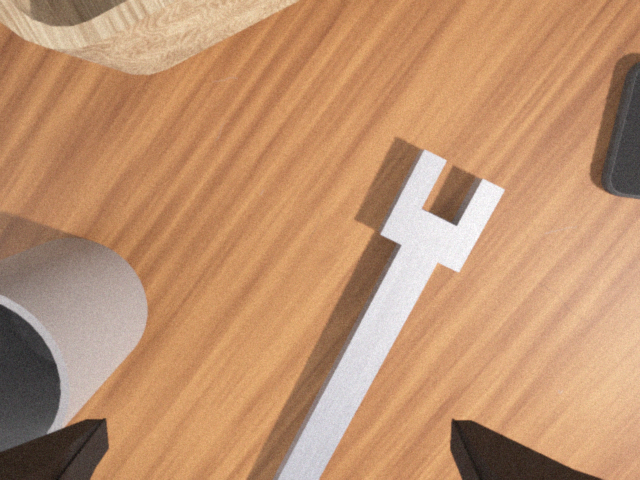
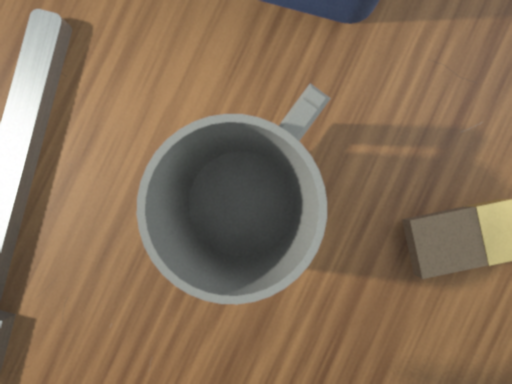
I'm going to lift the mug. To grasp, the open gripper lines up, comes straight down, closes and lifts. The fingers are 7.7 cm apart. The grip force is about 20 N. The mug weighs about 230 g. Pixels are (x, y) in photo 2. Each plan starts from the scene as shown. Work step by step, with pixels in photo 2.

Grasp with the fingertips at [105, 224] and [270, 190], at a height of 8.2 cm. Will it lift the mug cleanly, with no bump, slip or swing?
Way in: clear.
The fingers overlap it by 1.1 cm from their tips.
Width at the pads: 0.3 cm
Once gripped, the pads press on it head-on.
Weight: about 230 g
Center of mass: [244, 196], 4.2 cm horizontally from the middle of where it's gripped
The pads can hold that.
Answer: Yes.

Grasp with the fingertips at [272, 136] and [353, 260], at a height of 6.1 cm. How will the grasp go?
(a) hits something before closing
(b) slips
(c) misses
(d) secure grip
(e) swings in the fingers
Way in: a finger hits the mug at [268, 126].
Answer: a

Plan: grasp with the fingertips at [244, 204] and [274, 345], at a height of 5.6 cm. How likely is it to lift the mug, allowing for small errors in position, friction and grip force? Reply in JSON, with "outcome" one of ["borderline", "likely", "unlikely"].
Way in: clear.
The fingers overlap it by 3.8 cm from their tips.
Width at the pads: 0.5 cm
Once gripped, the pads press on it head-on.
Weight: about 230 g
Center of mass: [244, 196], 4.2 cm horizontally from the middle of where it's gripped
The pads can hold that.
Answer: {"outcome": "likely"}

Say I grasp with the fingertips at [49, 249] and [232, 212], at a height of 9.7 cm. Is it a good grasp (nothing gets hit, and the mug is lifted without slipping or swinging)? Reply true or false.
Way in: clear.
Between the pads: nothing. They close 0.3 cm short of it.
Answer: false
